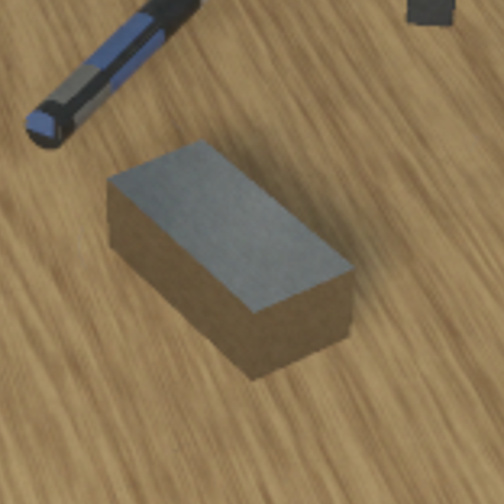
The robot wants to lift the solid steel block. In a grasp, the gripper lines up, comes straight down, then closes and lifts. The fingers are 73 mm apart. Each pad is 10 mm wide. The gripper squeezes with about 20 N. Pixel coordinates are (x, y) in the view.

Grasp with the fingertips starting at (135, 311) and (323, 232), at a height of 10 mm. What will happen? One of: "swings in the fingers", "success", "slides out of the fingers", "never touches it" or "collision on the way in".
success
